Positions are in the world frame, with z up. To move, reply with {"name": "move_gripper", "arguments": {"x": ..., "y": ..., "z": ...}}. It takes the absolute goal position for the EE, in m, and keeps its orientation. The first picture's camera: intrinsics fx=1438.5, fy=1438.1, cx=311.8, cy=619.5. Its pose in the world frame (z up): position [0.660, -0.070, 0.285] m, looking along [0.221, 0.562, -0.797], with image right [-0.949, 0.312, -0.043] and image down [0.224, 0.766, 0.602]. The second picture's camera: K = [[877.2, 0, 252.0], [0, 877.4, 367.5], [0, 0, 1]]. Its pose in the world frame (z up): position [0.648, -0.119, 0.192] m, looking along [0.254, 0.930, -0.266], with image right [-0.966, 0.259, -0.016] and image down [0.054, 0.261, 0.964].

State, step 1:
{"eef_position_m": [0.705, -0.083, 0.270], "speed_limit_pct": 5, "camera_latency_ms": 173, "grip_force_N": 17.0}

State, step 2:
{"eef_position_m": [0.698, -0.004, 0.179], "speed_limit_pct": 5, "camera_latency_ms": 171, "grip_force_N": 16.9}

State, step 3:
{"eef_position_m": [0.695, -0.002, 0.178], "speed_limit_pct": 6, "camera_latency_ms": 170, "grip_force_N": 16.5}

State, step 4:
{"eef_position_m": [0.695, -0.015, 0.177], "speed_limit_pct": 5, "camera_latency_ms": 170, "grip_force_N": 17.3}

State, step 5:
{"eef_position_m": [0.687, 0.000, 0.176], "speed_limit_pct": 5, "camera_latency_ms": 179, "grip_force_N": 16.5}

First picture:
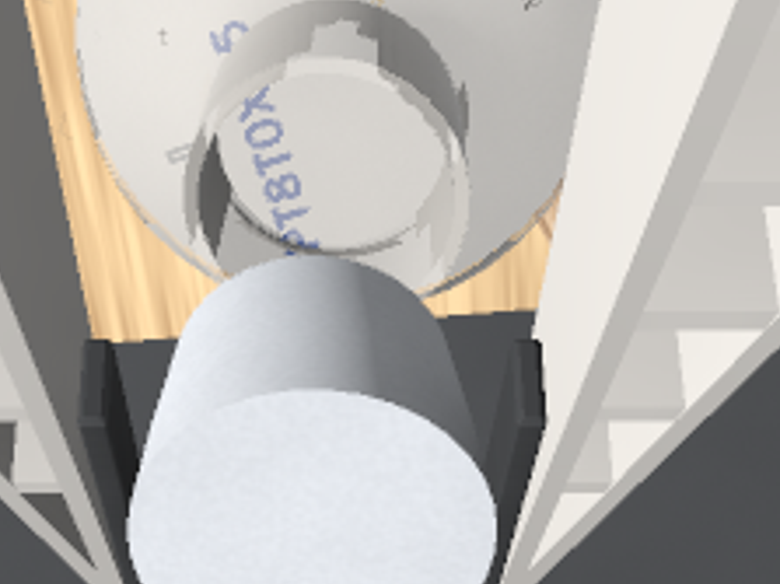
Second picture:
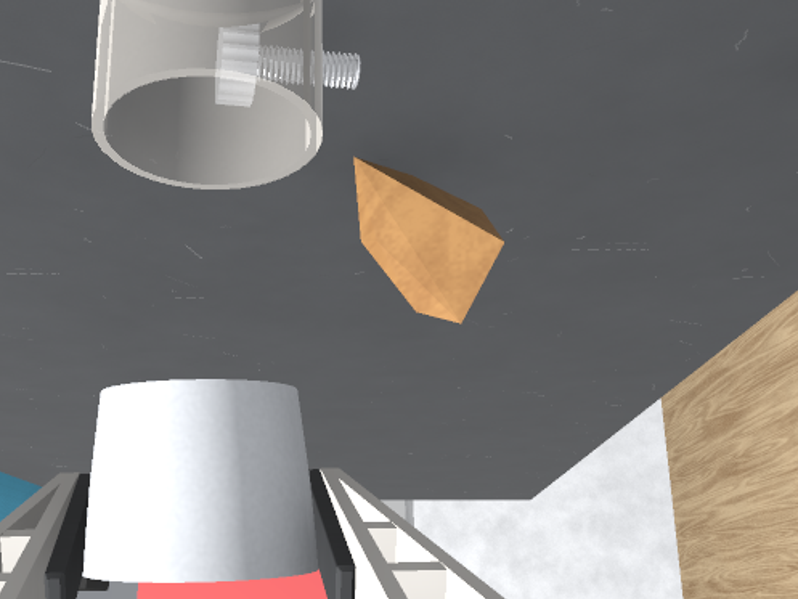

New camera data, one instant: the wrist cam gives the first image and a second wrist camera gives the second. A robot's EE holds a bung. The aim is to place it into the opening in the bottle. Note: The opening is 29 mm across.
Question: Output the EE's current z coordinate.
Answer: 0.176
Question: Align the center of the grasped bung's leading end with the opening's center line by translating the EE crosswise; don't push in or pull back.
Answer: {"name": "move_gripper", "arguments": {"x": 0.686, "y": -0.003, "z": 0.176}}
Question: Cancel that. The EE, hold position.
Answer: {"name": "move_gripper", "arguments": {"x": 0.687, "y": 0.000, "z": 0.176}}
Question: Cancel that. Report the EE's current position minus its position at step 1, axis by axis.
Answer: [-0.018, 0.083, -0.094]
